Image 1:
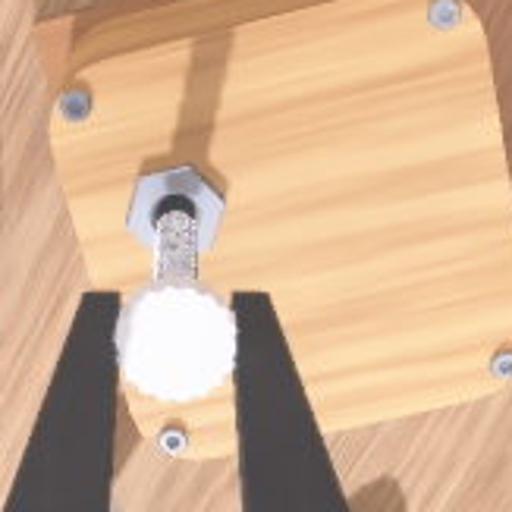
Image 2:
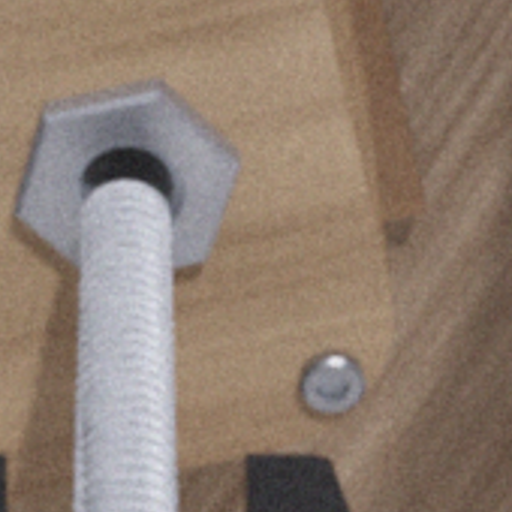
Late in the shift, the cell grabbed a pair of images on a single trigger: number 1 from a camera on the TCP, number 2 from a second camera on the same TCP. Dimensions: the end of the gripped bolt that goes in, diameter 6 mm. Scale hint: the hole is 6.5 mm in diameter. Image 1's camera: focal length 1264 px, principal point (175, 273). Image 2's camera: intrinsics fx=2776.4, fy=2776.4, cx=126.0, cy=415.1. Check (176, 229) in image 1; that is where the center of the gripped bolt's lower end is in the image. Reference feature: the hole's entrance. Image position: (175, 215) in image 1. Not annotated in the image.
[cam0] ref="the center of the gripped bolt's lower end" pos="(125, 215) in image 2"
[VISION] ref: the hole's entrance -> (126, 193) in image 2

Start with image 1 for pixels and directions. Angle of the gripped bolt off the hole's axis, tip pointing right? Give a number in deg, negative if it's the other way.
0.6

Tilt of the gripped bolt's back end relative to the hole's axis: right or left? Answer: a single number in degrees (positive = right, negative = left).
-0.6

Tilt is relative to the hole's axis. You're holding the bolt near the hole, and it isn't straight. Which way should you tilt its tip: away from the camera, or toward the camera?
toward

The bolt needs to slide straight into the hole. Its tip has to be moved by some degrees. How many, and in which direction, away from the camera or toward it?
2.2 degrees, toward the camera.

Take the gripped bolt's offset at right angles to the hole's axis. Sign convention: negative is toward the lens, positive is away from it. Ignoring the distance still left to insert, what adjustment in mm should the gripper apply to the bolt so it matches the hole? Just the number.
-0.8

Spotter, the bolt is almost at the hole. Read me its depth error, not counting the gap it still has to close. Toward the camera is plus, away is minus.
-0.8 mm

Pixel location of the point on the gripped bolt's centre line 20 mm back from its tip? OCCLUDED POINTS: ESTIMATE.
(176, 274)

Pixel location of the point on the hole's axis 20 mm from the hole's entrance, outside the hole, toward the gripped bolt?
(177, 263)

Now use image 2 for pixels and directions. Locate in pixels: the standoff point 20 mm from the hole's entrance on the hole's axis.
(122, 360)

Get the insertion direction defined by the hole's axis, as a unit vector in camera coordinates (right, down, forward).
[0.01, -0.58, 0.81]

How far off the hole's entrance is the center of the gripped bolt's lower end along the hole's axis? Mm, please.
4.1 mm

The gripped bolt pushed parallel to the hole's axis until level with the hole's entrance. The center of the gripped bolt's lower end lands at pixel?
(126, 183)

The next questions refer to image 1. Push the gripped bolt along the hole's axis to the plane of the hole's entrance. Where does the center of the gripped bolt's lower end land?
(175, 219)
